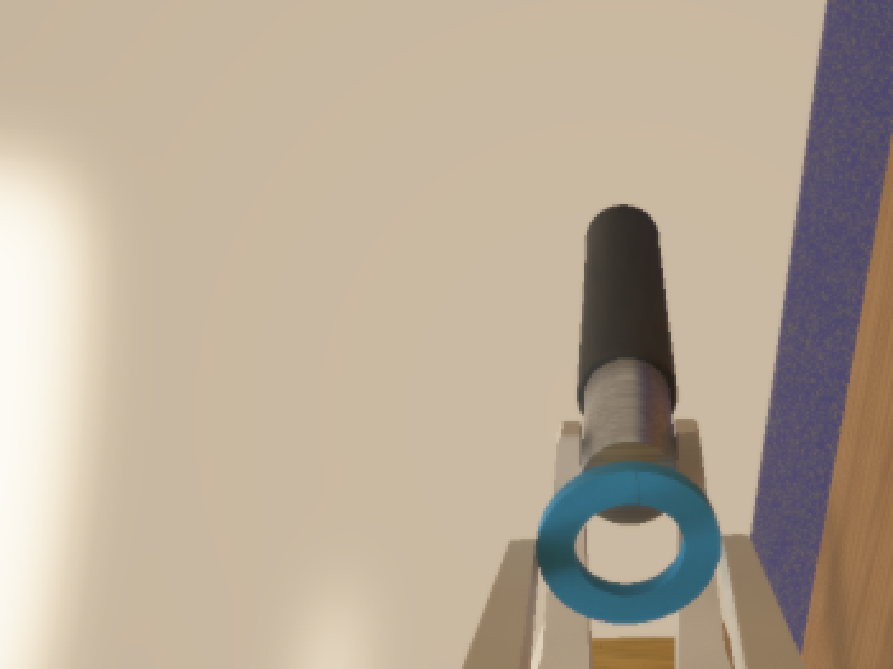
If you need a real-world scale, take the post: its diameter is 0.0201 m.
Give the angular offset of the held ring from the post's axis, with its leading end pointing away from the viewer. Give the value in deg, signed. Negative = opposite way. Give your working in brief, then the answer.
If it were straight, the held ring would be seen about 36° from end-on
It's seen about 35° from end-on
Its tail end leans 36 - 35 = 1° toward the viewer, so its leading end points away from the viewer
So: +1
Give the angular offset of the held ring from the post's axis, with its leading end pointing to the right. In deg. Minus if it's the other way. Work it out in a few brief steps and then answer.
Leading end at (628, 538)
10 mm back along its center line: (631, 569)
If it were straight, that would be at (628, 570)
The difference has a component of 2.8 px to the right
At about 5.5 px/mm, that's 2.8 / 5.5 = 0.5 mm
Its tail end leans asin(0.5 / 10) = 3° that way, so its leading end points to the left
So: -3
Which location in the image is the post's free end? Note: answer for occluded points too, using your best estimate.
(629, 484)
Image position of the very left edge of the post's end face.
(580, 485)
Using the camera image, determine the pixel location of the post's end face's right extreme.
(679, 483)
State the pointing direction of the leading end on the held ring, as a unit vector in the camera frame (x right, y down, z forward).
[-0.05, -0.46, 0.88]
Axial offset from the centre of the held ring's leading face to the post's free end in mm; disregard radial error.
16.4 mm
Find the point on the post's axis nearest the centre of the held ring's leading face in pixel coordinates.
(630, 531)
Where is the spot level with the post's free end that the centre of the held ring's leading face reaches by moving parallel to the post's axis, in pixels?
(627, 491)
